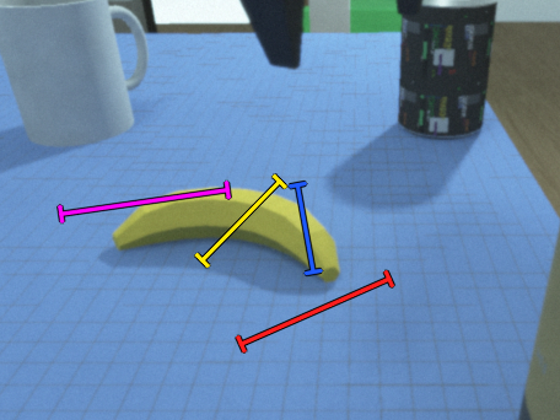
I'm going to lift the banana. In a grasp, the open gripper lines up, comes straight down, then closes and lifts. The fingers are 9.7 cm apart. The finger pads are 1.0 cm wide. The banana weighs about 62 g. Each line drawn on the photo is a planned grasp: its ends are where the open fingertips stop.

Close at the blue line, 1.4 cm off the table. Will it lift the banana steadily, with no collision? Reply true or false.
false
